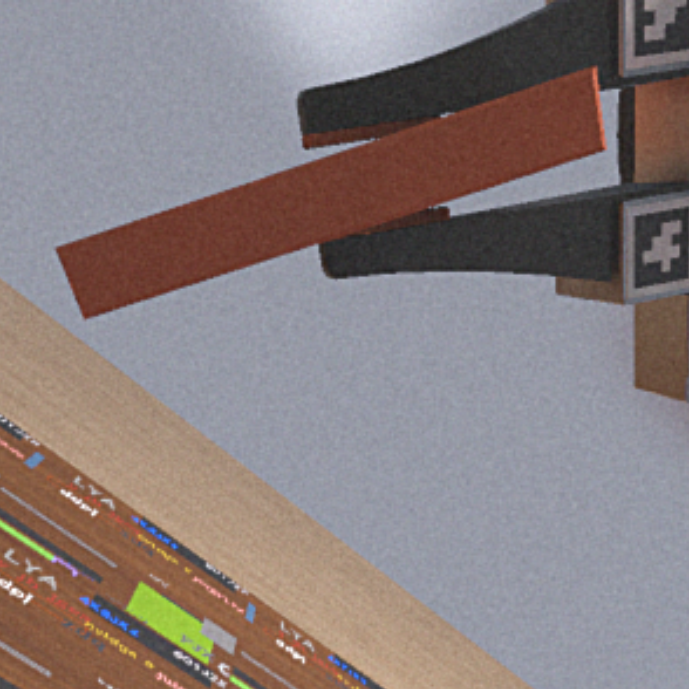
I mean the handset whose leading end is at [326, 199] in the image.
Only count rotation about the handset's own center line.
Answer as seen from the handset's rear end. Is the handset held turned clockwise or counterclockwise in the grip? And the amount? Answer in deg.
8.1° clockwise

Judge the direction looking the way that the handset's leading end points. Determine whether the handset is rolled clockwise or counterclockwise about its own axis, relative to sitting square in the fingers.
Clockwise

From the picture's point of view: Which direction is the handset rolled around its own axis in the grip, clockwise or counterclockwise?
Counterclockwise
